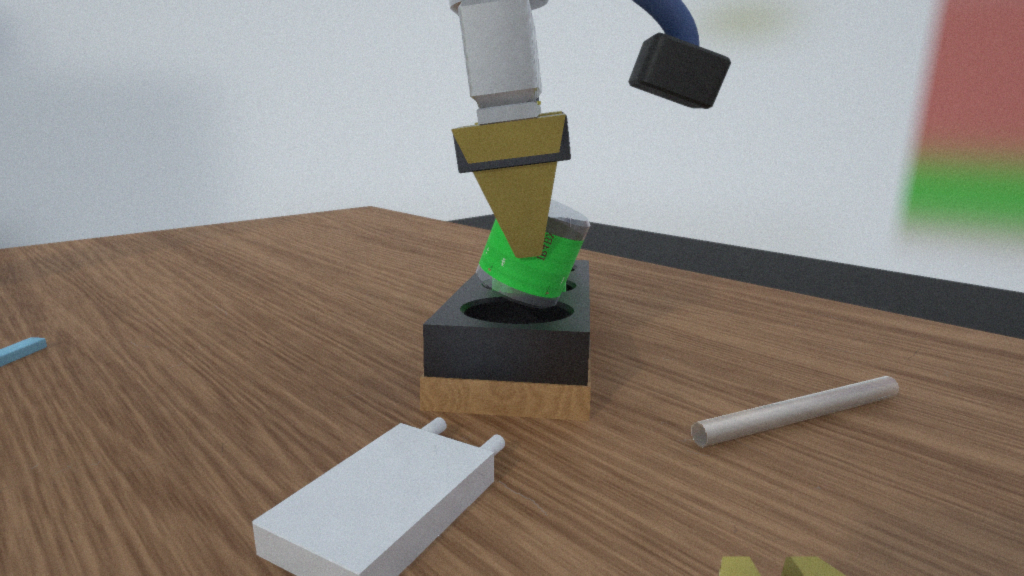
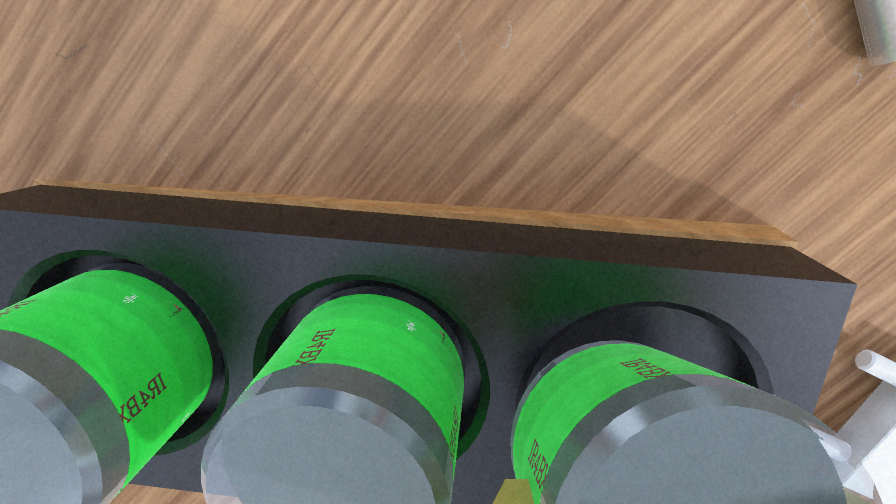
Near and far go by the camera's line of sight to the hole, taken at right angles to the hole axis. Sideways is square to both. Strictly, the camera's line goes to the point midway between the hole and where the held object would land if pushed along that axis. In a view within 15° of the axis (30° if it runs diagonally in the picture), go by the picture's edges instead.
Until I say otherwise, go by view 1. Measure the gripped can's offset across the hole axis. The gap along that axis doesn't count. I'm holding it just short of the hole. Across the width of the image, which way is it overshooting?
To the left.
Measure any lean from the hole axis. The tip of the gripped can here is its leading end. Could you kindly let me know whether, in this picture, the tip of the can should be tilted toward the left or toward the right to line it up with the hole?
The tip should be tilted toward the right.
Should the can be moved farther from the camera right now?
No
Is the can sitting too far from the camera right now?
Yes
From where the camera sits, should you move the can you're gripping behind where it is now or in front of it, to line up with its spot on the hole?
In front
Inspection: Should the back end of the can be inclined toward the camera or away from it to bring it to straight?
The back end should be inclined 6° away from the camera.
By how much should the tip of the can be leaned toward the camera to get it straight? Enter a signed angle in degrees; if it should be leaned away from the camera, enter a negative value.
6°
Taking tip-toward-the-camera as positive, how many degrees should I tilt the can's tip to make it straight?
6 degrees
